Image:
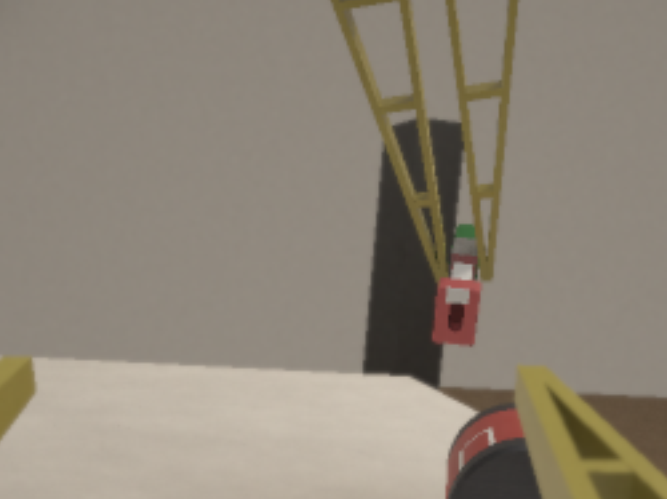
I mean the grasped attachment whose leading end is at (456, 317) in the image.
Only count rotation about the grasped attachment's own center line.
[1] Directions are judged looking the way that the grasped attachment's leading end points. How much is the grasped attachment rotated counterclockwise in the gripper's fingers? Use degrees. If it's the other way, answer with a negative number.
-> 13

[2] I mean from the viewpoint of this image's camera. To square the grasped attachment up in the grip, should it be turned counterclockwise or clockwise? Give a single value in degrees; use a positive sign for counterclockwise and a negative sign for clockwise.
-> 13

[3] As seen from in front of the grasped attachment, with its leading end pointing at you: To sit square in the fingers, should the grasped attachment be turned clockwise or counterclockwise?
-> Counterclockwise
